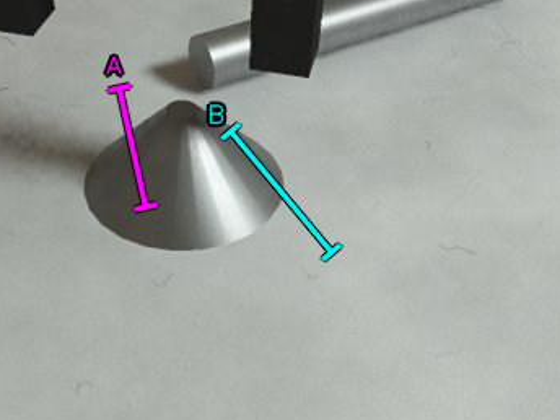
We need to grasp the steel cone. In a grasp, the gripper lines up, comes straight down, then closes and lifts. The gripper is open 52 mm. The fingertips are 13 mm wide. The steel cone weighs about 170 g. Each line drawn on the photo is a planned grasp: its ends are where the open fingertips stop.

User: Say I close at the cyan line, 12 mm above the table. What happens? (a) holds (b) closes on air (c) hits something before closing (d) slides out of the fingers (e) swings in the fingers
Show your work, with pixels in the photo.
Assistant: Open fingertips: [230, 131] and [331, 252]
Way in: a finger hits the steel cone at [208, 113].
Answer: c
